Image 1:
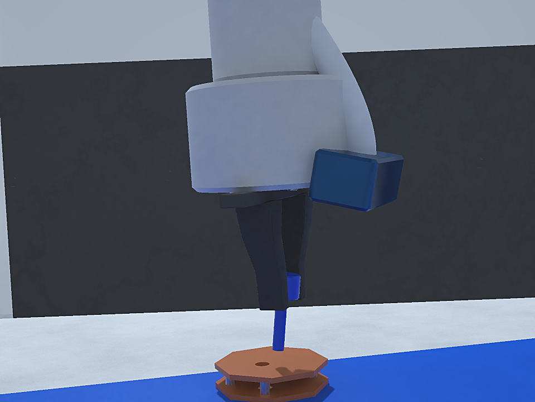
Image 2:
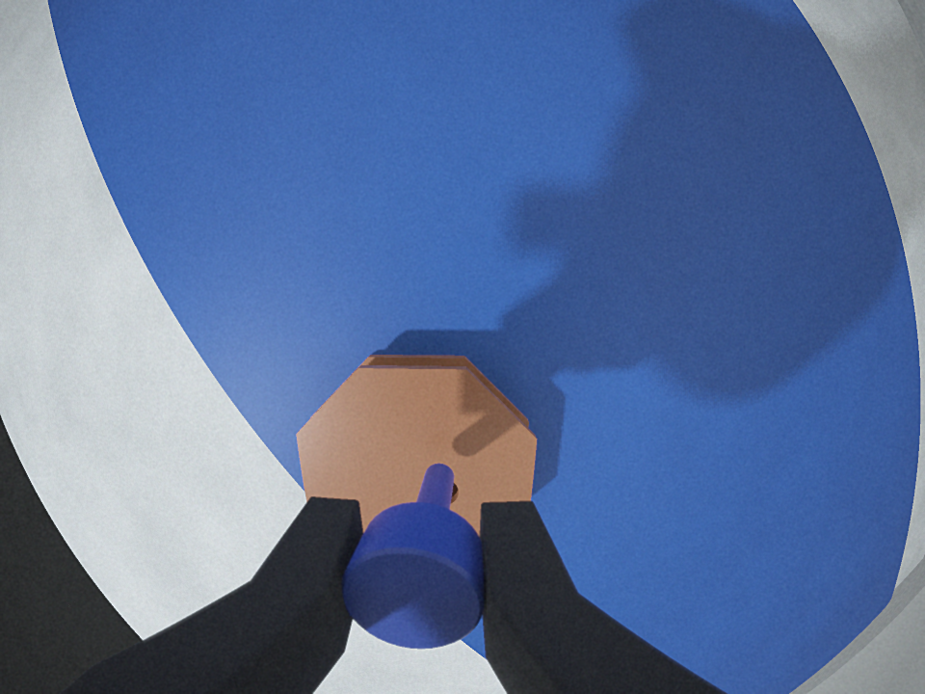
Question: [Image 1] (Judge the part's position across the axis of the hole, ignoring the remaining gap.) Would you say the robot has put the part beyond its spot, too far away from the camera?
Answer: No
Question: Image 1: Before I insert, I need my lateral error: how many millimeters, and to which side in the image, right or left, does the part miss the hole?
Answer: 8.3 mm, right
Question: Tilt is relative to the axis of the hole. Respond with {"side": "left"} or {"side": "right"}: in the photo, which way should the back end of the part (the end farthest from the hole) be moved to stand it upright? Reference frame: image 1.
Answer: {"side": "left"}
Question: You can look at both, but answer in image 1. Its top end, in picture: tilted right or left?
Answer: right
